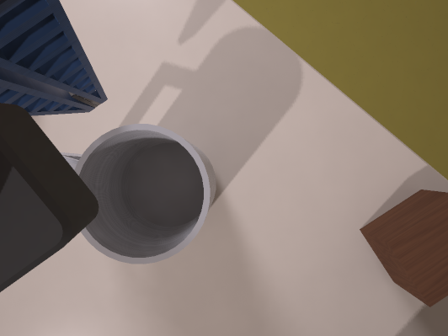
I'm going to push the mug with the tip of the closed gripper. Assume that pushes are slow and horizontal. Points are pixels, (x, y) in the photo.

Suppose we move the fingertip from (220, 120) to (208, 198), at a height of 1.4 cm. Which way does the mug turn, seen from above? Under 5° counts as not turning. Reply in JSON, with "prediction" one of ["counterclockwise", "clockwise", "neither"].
{"prediction": "clockwise"}
